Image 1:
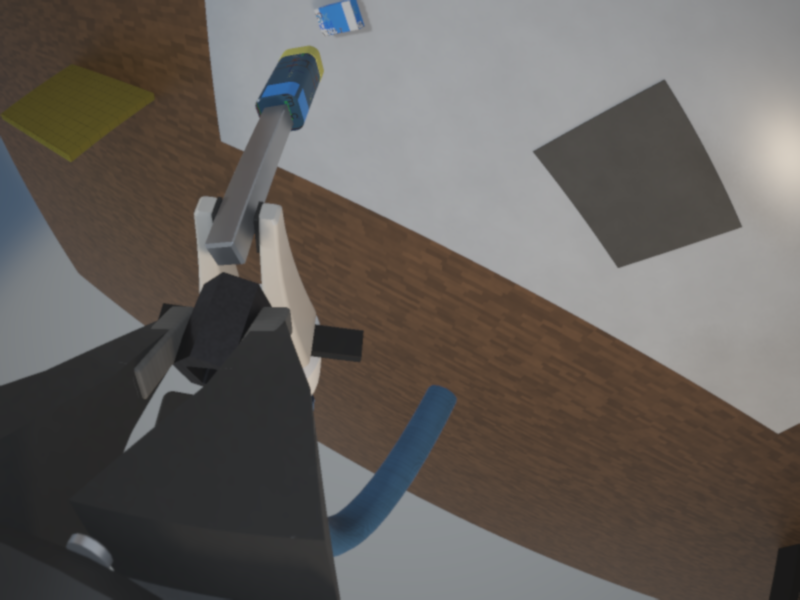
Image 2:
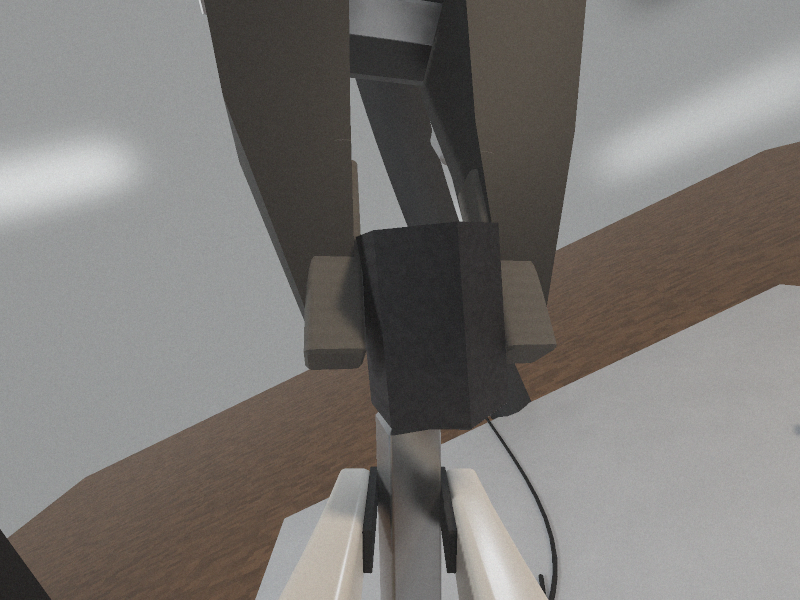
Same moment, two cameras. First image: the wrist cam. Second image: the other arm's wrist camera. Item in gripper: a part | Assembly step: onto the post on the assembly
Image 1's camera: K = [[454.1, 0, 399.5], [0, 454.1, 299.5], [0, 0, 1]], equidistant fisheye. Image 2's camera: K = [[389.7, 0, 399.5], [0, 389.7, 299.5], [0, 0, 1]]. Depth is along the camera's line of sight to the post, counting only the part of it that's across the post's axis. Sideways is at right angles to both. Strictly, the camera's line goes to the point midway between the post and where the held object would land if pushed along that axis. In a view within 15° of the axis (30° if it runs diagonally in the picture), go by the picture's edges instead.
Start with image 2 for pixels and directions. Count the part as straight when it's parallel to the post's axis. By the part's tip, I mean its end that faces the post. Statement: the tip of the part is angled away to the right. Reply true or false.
true
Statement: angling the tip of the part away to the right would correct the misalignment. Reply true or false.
false
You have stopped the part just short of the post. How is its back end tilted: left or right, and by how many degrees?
Left, 4°
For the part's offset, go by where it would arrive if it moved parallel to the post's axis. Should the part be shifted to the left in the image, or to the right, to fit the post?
It should be shifted to the left.
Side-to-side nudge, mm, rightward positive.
-5.1 mm
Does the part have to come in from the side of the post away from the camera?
No
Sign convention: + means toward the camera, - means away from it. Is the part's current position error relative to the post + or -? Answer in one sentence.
The error is +.
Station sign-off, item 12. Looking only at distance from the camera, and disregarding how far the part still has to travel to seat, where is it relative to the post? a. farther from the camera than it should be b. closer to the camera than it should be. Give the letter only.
b
